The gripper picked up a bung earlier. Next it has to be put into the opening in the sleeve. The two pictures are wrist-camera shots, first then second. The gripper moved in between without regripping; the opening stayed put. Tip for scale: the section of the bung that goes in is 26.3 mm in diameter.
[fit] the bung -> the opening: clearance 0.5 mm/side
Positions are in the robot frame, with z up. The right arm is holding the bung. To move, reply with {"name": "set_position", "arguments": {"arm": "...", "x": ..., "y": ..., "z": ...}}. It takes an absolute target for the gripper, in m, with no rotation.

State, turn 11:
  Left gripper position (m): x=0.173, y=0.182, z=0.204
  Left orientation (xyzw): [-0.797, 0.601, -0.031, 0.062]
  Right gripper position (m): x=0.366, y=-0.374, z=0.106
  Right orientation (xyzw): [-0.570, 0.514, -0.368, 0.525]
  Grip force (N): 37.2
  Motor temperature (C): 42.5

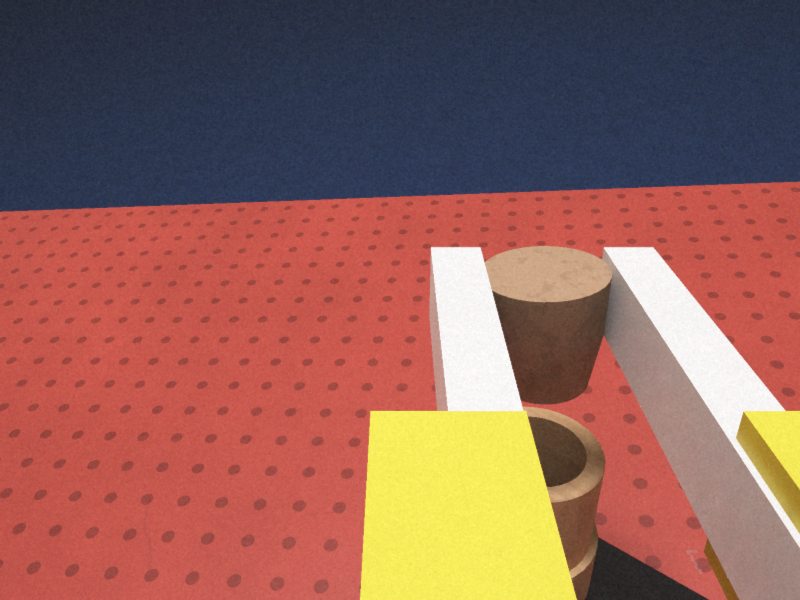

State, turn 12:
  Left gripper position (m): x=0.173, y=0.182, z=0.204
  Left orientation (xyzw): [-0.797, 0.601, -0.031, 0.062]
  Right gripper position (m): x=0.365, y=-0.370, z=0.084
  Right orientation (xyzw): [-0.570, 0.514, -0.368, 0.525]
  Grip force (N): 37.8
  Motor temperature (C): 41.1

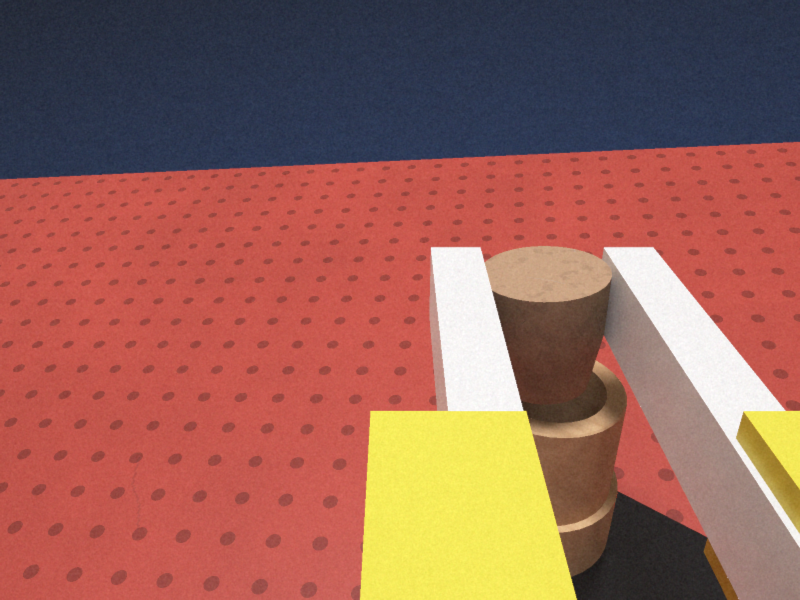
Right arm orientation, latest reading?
[-0.570, 0.514, -0.368, 0.525]
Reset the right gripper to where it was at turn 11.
{"name": "set_position", "arguments": {"arm": "right", "x": 0.366, "y": -0.374, "z": 0.106}}
